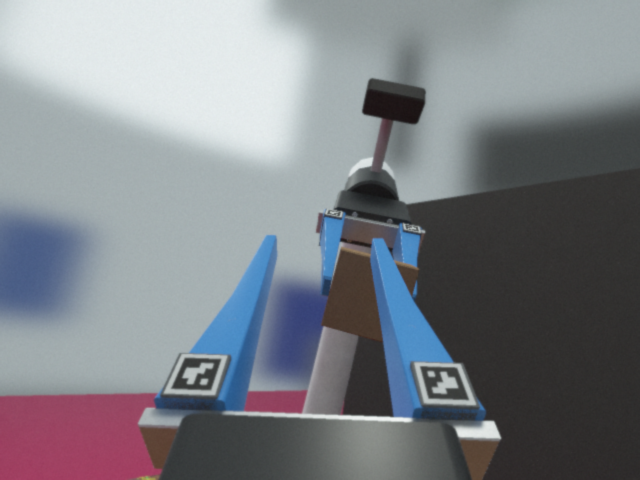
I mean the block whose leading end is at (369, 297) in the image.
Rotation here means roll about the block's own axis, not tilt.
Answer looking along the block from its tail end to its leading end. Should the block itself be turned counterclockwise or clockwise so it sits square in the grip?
clockwise
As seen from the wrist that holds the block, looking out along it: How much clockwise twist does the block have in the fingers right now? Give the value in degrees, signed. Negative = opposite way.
-3
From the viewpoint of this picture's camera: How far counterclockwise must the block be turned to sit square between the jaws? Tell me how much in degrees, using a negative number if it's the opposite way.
3
